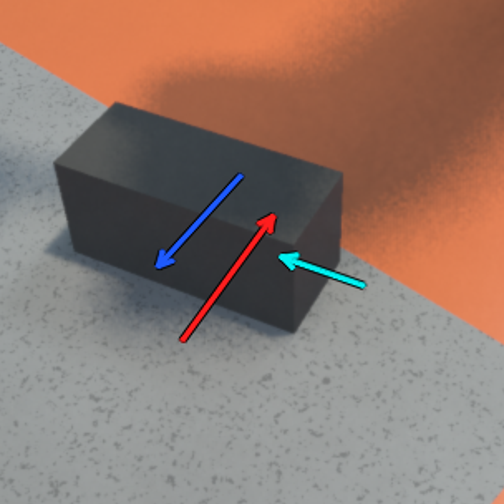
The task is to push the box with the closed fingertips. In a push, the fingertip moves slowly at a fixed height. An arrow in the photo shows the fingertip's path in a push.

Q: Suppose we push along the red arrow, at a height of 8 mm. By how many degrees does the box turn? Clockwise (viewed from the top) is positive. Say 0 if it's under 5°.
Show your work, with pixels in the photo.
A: The push goes from (182, 339) to (272, 216).
In the photo, it goes mostly up.
The center of mass is at (202, 214). Projected to the push's height, it's at (204, 242).
The push's line passes right of the center of mass.
Pushing up, right of the center of mass, turns it counterclockwise.
Answer: -59
